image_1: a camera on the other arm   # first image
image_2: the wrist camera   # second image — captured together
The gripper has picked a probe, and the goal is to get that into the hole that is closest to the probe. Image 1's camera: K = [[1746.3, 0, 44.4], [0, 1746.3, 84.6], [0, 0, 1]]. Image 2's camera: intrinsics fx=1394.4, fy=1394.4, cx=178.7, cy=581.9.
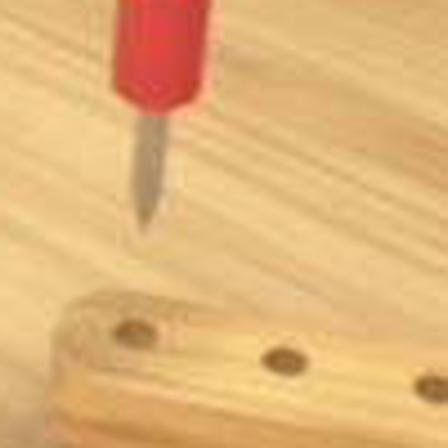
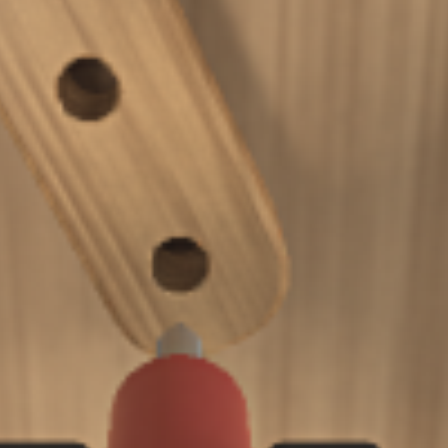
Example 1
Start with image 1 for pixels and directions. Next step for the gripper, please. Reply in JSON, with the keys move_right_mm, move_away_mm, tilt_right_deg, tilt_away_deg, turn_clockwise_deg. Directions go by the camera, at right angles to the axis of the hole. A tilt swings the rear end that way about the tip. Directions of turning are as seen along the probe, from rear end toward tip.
{"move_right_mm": 0.6, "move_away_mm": -0.4, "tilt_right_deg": 0, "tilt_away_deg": 0, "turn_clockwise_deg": 0}
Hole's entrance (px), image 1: [136, 331]
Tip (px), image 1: [142, 231]
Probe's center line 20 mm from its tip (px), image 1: [153, 118]
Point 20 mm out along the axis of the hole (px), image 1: [146, 226]
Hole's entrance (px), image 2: [179, 266]
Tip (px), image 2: [179, 325]
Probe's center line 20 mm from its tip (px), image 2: [179, 396]
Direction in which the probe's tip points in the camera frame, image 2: [0.00, -0.51, 0.86]
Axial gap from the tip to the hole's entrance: 19 mm
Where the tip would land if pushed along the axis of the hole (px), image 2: [179, 271]
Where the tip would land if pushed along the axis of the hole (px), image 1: [133, 329]
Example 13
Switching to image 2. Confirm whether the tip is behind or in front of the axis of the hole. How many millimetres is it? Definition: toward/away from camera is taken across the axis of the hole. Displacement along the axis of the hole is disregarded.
1 mm behind
